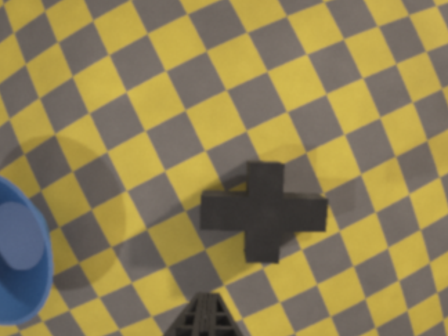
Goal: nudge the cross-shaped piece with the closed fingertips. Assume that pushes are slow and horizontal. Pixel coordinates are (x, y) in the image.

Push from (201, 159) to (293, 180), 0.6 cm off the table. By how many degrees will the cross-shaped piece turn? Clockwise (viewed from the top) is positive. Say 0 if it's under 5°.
46
